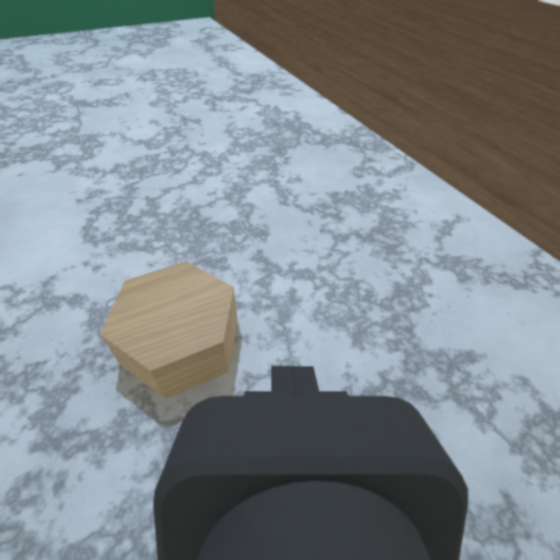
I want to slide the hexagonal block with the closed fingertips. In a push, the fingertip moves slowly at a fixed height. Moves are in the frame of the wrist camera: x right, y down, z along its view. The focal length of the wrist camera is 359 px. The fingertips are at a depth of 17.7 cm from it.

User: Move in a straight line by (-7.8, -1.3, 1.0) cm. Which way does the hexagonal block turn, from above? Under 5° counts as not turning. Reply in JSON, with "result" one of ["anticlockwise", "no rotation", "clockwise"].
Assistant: {"result": "clockwise"}

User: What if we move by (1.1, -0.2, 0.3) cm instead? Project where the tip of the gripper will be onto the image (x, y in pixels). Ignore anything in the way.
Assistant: (314, 374)

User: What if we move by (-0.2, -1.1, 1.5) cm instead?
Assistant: (286, 350)

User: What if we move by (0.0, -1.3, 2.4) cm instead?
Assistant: (290, 345)

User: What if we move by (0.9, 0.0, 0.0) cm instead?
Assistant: (310, 379)

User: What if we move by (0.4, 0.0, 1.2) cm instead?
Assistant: (297, 373)
